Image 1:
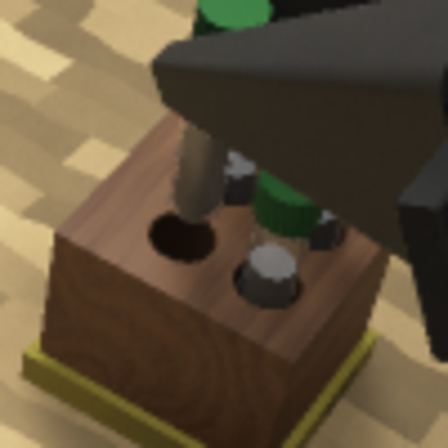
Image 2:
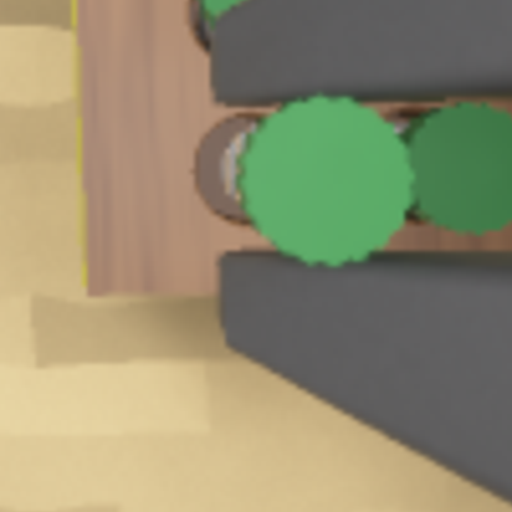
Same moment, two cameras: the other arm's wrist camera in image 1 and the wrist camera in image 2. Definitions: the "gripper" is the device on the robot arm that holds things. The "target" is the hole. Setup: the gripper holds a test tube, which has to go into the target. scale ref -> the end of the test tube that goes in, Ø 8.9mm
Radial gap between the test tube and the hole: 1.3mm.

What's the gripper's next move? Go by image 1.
It's lined up and straight, so push it straight in.
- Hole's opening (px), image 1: [183, 236]
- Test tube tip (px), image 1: [194, 205]
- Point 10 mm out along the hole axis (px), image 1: [191, 194]
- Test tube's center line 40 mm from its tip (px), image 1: [231, 21]
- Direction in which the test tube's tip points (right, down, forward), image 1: [-0.05, 0.61, 0.79]
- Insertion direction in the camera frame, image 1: [-0.05, 0.61, 0.79]
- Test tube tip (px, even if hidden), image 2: [267, 170]
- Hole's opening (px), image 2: [252, 169]
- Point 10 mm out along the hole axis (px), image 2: [260, 171]
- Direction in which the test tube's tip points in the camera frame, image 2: [0.10, 0.07, 0.99]
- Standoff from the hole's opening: 0.0079 m
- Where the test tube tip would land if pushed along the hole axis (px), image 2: [260, 169]
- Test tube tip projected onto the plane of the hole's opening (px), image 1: [187, 238]
